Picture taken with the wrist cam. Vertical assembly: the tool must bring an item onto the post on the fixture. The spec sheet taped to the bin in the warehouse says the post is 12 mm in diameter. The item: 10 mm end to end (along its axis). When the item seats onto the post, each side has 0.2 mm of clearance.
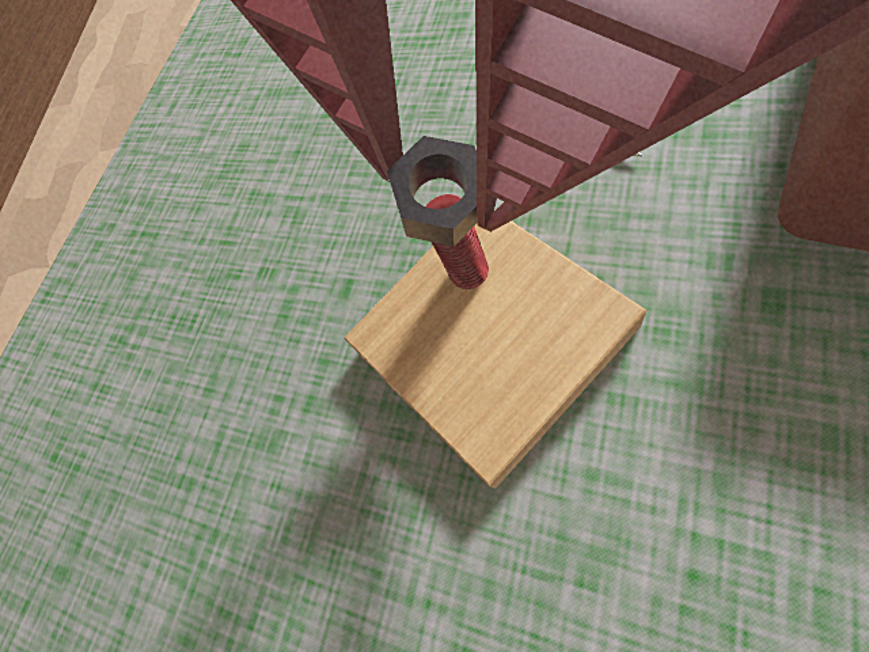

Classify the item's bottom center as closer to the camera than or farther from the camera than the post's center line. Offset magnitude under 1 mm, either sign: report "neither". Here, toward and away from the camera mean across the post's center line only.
neither

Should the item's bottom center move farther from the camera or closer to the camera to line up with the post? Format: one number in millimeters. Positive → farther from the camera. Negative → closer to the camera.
0
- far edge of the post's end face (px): (436, 196)

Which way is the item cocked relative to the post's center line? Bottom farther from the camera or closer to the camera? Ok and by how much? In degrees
farther, 14 degrees

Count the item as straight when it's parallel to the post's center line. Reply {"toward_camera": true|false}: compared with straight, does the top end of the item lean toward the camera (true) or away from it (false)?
{"toward_camera": true}

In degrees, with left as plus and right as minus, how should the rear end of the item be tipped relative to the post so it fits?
+8°

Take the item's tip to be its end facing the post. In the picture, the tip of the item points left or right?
left
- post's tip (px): (444, 213)
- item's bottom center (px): (439, 203)
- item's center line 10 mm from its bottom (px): (438, 181)
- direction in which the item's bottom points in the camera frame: [0.05, 0.20, 0.98]
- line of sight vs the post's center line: 38 degrees
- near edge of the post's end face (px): (451, 232)
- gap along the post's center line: 4 mm
